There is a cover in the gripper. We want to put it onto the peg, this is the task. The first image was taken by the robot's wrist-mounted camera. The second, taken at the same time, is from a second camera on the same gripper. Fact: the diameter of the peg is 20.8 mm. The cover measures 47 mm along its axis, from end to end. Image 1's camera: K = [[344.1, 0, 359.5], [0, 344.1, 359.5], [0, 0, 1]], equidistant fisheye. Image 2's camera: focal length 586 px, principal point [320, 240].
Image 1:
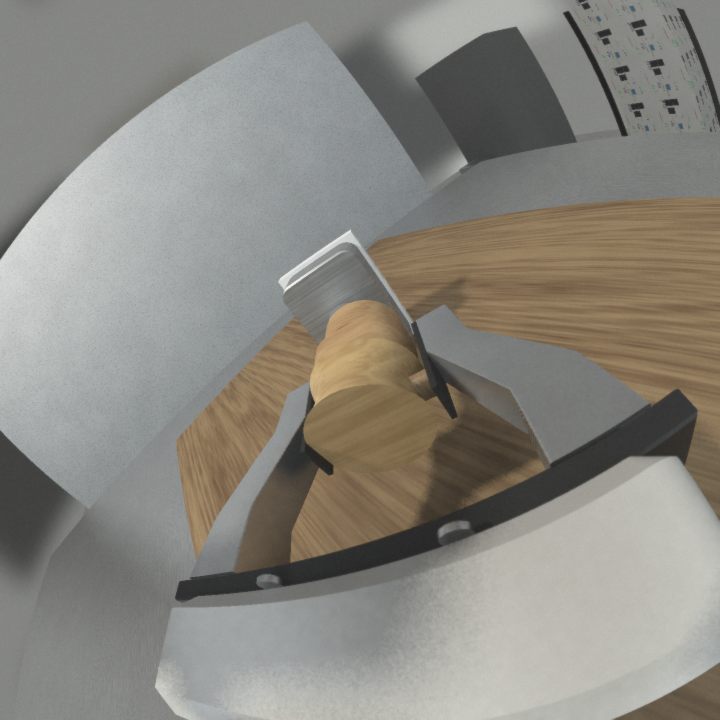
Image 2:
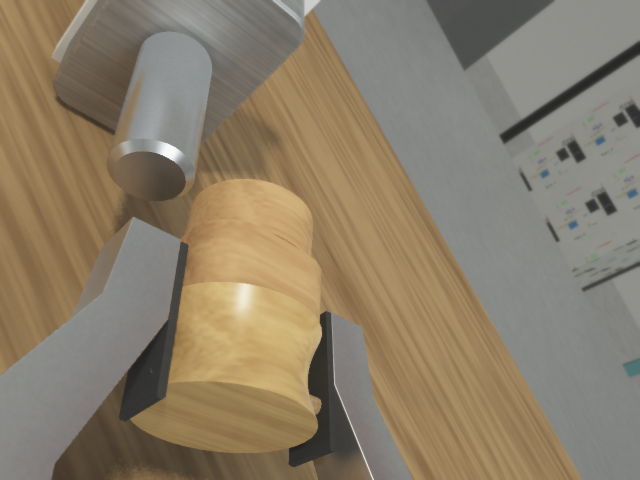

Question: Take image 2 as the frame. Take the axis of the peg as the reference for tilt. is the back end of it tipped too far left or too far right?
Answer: left
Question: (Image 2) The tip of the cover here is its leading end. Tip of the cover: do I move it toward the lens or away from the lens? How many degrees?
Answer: Away from the lens, 2°
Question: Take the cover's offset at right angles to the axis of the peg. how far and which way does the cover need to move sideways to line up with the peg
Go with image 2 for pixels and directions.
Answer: 24 mm left
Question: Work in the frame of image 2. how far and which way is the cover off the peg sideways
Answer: 24 mm right
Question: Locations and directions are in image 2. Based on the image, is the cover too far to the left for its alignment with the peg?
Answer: No
